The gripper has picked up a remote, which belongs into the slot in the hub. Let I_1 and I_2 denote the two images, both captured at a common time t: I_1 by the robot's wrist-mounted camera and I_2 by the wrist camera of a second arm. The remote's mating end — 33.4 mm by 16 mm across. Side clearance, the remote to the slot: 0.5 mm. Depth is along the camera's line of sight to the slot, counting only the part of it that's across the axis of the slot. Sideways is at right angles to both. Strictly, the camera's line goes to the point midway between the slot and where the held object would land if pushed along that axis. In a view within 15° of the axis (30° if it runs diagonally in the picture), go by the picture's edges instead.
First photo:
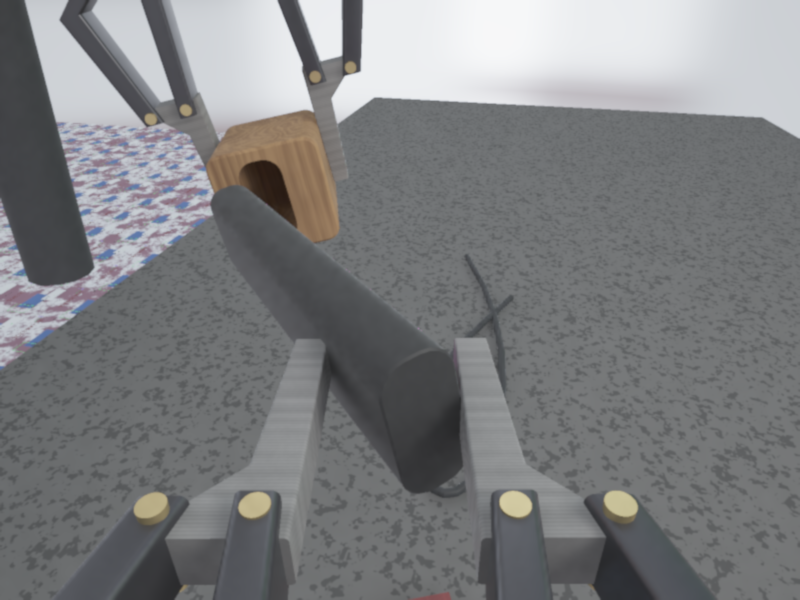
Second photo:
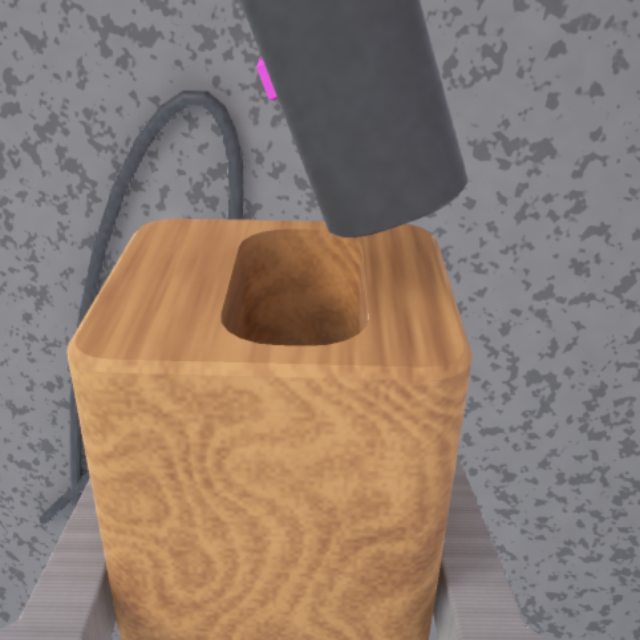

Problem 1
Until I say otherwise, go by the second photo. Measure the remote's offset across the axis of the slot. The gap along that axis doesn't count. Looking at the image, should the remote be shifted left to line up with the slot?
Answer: Yes
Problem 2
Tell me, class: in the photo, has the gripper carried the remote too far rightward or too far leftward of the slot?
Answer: It has carried it too far rightward.
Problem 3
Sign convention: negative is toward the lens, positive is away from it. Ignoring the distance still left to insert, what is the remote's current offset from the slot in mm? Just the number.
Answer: 4
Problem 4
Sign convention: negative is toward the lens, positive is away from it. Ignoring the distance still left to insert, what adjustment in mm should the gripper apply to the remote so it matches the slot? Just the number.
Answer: -4
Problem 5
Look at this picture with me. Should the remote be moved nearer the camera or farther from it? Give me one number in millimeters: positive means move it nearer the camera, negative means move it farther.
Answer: +4 mm
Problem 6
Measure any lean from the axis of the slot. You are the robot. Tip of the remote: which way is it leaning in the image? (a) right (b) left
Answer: a
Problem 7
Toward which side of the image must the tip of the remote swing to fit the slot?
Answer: Left
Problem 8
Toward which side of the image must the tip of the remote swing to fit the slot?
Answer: Left
